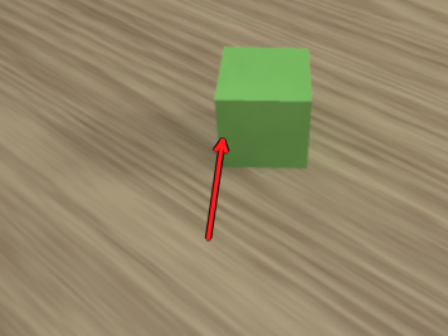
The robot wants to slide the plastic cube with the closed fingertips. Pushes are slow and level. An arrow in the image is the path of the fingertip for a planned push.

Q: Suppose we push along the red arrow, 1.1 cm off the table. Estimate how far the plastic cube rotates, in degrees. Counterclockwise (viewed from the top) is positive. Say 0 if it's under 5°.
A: -21
